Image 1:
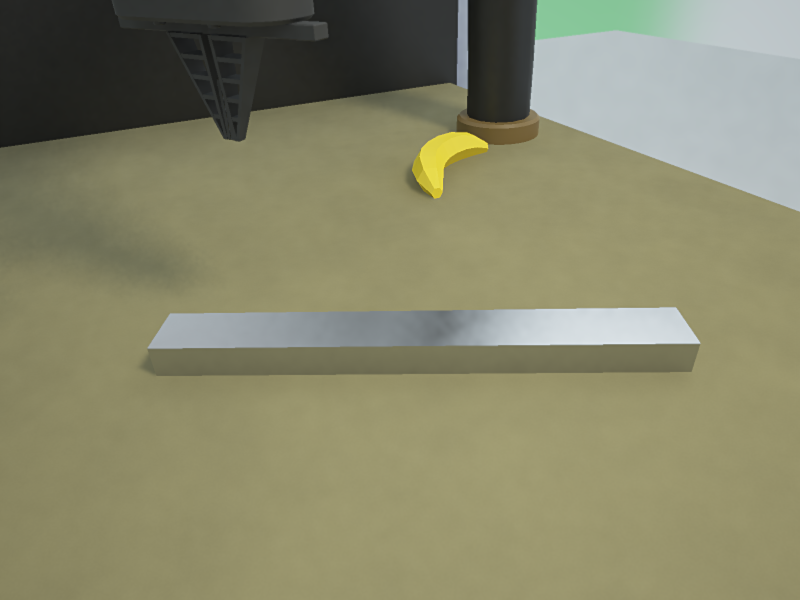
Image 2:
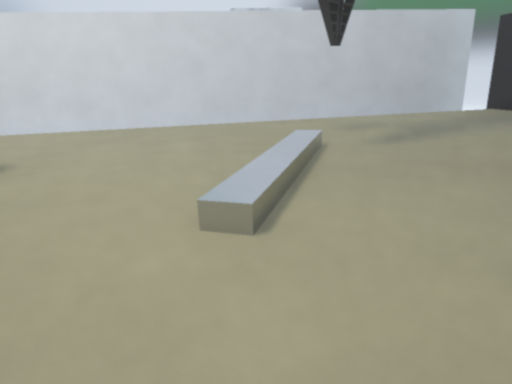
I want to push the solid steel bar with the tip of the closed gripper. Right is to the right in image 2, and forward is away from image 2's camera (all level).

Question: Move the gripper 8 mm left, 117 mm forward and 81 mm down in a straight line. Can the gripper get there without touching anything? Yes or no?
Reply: Yes
